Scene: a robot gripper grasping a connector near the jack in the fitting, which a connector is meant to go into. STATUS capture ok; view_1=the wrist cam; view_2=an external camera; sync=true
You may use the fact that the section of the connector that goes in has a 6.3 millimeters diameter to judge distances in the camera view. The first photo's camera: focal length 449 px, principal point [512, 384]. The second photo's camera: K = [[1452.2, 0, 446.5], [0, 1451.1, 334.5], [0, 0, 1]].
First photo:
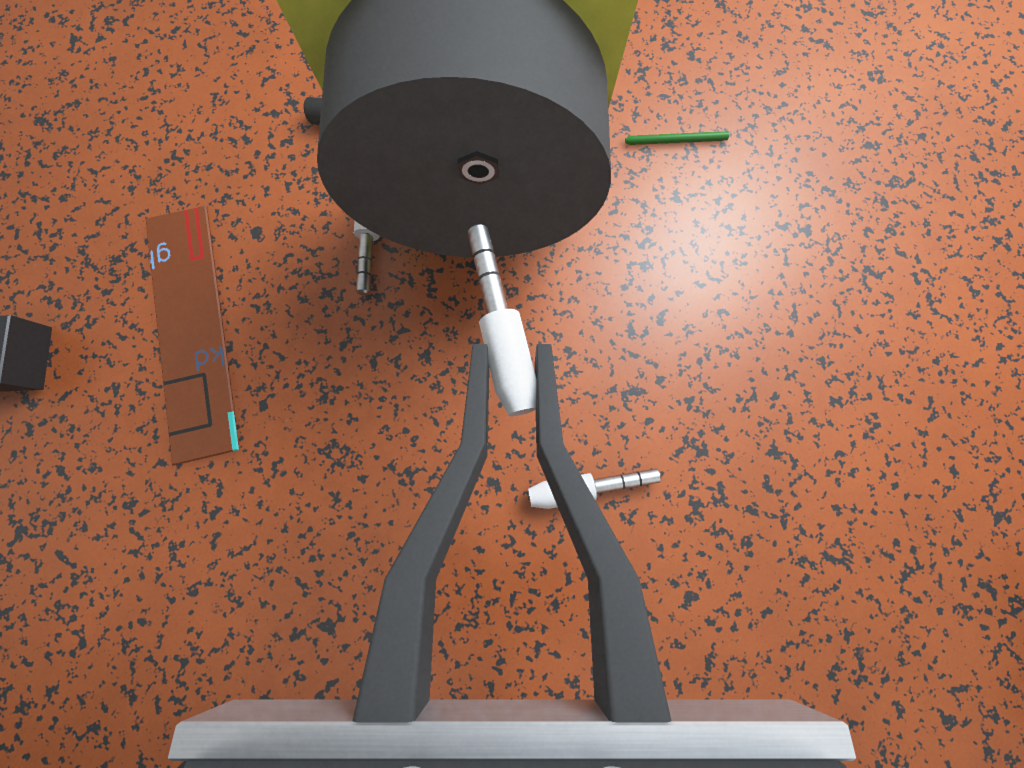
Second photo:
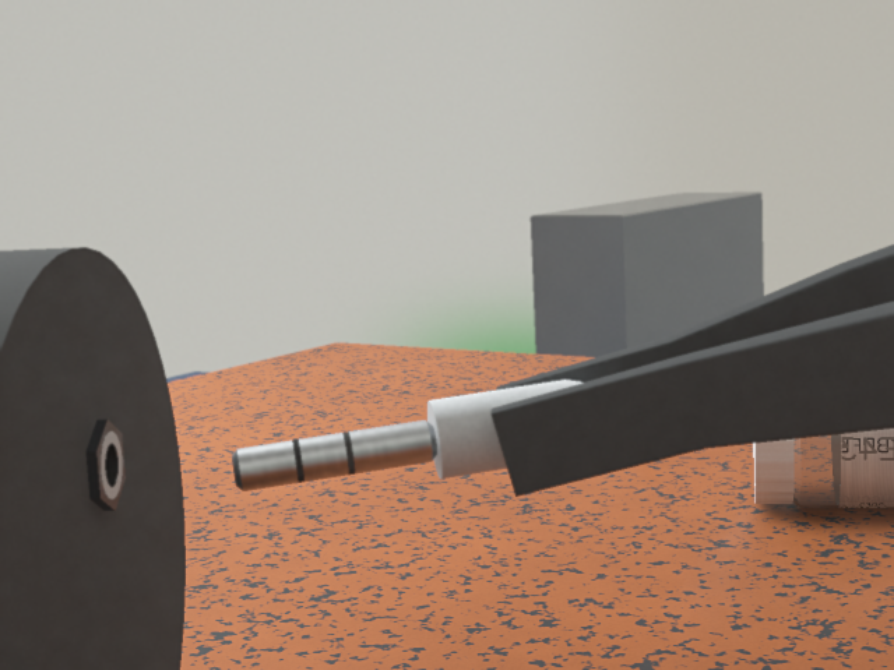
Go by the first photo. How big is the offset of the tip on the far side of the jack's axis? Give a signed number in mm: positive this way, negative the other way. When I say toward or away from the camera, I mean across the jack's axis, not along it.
1.4
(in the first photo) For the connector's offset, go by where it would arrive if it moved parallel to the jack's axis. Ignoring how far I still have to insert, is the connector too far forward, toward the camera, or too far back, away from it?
It's too far back.
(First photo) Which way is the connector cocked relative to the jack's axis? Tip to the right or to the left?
Left
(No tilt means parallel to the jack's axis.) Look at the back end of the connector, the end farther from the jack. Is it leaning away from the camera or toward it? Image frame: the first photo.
Toward it
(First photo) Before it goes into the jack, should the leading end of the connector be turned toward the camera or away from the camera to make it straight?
toward
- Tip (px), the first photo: [477, 228]
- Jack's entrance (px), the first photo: [478, 171]
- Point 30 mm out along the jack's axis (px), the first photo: [477, 262]
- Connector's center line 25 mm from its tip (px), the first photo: [495, 302]
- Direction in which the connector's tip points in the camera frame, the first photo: [-0.23, -0.94, 0.24]
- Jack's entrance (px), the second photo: [111, 465]
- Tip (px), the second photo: [233, 471]
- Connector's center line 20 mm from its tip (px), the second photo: [368, 450]
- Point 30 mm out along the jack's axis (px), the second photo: [312, 459]
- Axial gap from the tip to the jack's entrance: 18.3 mm
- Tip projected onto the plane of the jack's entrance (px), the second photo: [111, 474]
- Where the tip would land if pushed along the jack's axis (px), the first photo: [477, 174]
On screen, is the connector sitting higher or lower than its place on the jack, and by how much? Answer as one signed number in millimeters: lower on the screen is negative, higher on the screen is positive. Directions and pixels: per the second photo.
-1.4 mm
